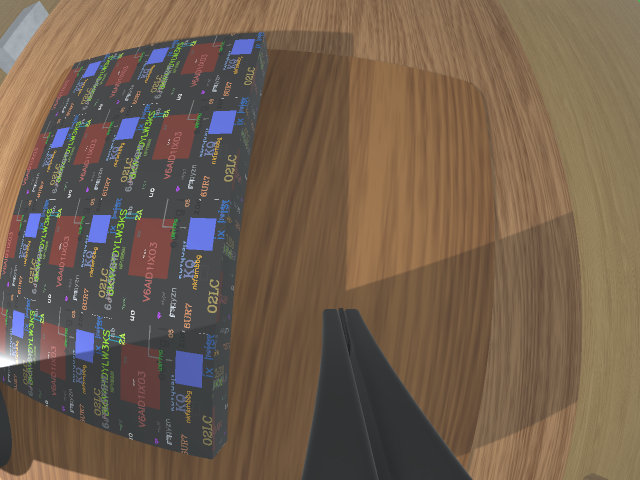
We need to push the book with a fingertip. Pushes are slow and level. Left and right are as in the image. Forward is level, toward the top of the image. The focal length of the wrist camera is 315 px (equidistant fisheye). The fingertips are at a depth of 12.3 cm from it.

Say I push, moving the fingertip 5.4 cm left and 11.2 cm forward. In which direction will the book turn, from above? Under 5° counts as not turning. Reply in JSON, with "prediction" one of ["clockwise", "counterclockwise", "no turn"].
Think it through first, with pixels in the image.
The push goes from (339, 328) to (233, 101).
In the image, it goes mostly up.
The center of mass is at (108, 206). Projected to the push's height, it's at (112, 209).
The push's line passes right of the center of mass.
Pushing up, right of the center of mass, turns it counterclockwise.
Answer: {"prediction": "counterclockwise"}
